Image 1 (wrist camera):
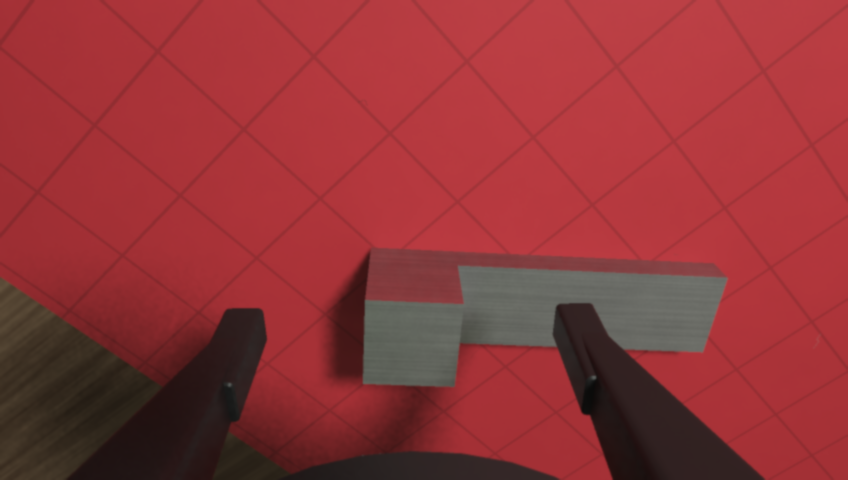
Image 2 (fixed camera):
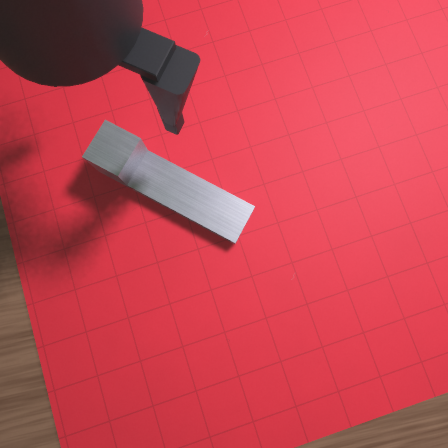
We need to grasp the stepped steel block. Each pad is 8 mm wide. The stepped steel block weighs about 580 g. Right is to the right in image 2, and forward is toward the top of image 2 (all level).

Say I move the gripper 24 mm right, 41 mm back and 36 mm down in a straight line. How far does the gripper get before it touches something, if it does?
About 43 mm
